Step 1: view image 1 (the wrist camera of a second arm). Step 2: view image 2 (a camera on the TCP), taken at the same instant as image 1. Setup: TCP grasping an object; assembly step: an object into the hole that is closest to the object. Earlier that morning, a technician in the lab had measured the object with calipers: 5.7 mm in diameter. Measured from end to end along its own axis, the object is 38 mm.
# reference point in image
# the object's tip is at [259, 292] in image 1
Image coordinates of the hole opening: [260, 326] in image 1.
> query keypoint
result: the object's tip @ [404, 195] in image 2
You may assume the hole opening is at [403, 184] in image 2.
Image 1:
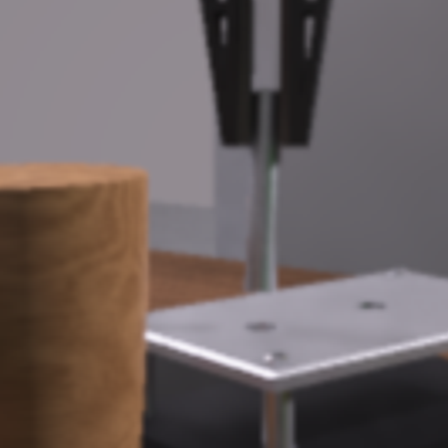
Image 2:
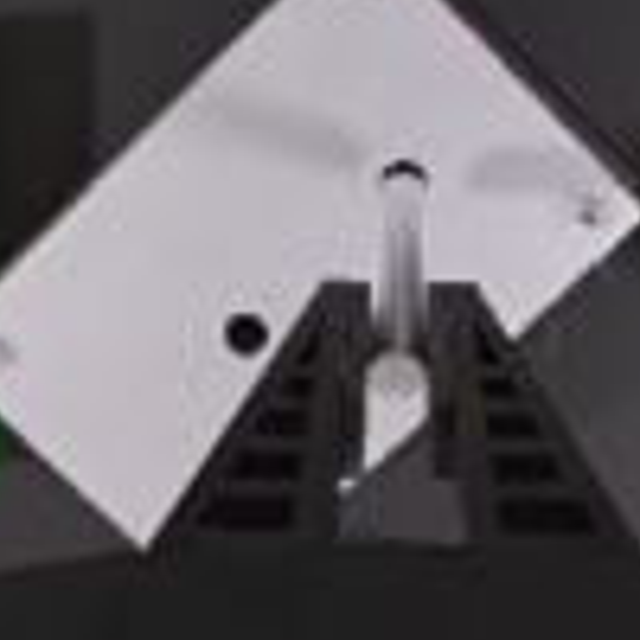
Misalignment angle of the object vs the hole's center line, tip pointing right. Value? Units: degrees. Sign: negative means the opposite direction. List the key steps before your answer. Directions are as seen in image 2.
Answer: Tip at [404, 195]
30 mm back along its center line: [398, 334]
If it were straight, that would be at [404, 259]
The difference has a component of 5.7 px left
At about 9.79 px/mm, that's 5.7 / 9.79 = 0.6 mm
Its back end leans asin(0.6 / 30) = 1° that way, so its tip points right
Final answer: 1

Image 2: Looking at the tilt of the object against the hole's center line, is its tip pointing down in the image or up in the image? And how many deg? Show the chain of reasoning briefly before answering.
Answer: Tip at [404, 195]
30 mm back along its center line: [398, 334]
If it were straight, that would be at [404, 259]
The difference has a component of 78.9 px down in the image
At about 9.37 px/mm, that's 78.9 / 9.37 = 8.4 mm
Its back end leans asin(8.4 / 30) = 16° that way, so its tip points up in the image
Final answer: up, 16°
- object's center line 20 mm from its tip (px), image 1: [264, 184]
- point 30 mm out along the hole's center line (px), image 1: [259, 163]
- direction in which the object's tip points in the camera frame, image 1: [-0.04, 0.98, -0.17]
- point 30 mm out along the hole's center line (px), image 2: [403, 243]
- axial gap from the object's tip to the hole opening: 6.4 mm
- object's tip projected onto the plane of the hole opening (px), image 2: [404, 184]
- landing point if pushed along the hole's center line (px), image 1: [260, 326]

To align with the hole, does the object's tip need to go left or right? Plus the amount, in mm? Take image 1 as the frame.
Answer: right, 0.1 mm
